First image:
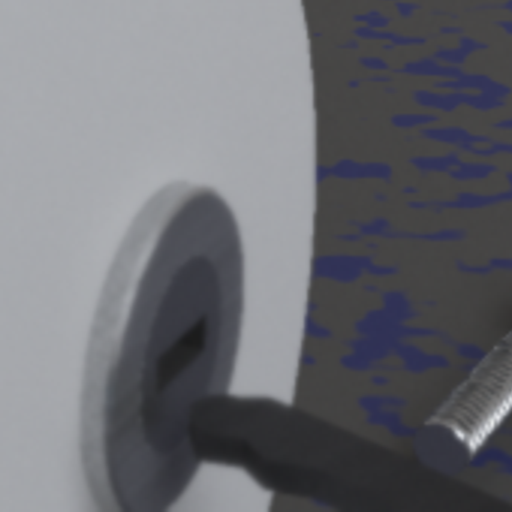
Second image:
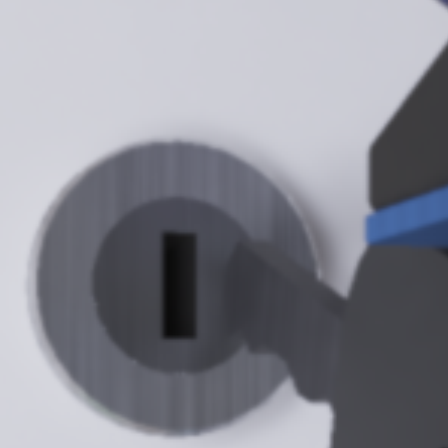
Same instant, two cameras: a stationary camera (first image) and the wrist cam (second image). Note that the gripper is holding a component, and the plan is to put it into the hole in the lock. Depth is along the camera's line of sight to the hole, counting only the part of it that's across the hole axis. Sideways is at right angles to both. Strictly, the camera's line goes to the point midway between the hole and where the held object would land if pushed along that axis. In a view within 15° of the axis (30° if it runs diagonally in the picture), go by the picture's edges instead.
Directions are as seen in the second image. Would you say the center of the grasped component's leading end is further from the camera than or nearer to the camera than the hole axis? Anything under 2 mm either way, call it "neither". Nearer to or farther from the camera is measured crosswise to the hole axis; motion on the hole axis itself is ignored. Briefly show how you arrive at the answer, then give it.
The second image: leading end at (238, 281), hole at (179, 285)
The first image: leading end at (200, 414), hole at (180, 354)
Let g be the gap along the axis, d the offset away from the second image's camera, and s the offset downward in the second image
s ≈ 1.6 mm
In the second image it looks 4.1 mm out along the axis: 0.26 g + 0.97 d - 0.02 s = 4.1
In the first image it looks 2.2 mm out along the axis: 0.93 g + 0.28 d - 0.21 s = 2.2
Solving: g = 1.6 mm, d = 3.8 mm
Final answer: Further
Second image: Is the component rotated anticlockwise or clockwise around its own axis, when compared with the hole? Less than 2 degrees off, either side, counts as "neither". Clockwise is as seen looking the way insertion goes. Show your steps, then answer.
Across its leading end, its midline runs from (236, 296) to (239, 267)
Matched to the hole, that would run from (236, 296) to (239, 267)
So it's rolled about 0°
Final answer: neither
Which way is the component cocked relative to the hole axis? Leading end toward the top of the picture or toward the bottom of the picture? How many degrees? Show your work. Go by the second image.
Leading end at (238, 281)
30 mm back along its center line: (366, 393)
If it were straight, that would be at (375, 220)
The difference has a component of 153.5 px toward the bottom of the picture
At about 16.93 px/mm, that's 153.5 / 16.93 = 9.1 mm
Its tail end leans asin(9.1 / 30) = 18° that way, so its leading end points toward the top of the picture
Final answer: 18 degrees up
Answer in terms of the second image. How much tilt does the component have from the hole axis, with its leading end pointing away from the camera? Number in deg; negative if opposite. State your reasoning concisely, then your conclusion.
Leading end at (238, 281)
30 mm back along its center line: (366, 393)
If it were straight, that would be at (375, 220)
The difference has a component of 69.5 px nearer to the camera
At about 16.15 px/mm, that's 69.5 / 16.15 = 4.3 mm
Its tail end leans asin(4.3 / 30) = 8° that way, so its leading end points further from the camera
Final answer: 8
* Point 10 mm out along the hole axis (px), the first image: (318, 384)
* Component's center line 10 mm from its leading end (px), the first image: (311, 464)
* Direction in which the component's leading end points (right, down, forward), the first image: [-0.70, -0.21, 0.68]
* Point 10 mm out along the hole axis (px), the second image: (212, 269)
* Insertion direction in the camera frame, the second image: [-0.18, 0.02, 0.98]
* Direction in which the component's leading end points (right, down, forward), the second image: [-0.17, -0.32, 0.93]
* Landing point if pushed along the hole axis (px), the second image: (232, 284)
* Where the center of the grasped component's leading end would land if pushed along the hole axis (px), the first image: (180, 409)
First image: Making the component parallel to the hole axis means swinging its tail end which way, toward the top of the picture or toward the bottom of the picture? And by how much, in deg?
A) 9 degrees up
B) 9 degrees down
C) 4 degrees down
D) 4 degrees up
A
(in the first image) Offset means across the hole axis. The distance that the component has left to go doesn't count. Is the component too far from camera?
Yes
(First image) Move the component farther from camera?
No
